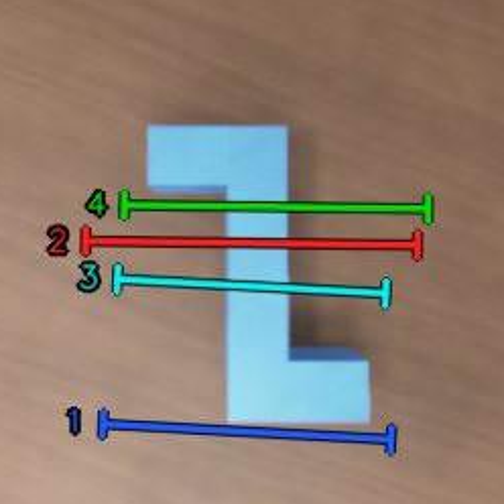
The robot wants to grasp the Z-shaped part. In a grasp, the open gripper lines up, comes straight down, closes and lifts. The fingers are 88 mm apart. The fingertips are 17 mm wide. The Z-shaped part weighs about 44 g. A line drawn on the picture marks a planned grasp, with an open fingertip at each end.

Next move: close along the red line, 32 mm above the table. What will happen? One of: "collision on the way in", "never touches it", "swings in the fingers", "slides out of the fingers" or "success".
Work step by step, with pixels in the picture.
Open fingertips: (85, 241) and (417, 245)
Way in: clear.
Between the pads: nothing. They close 8 mm short of it.
Answer: never touches it
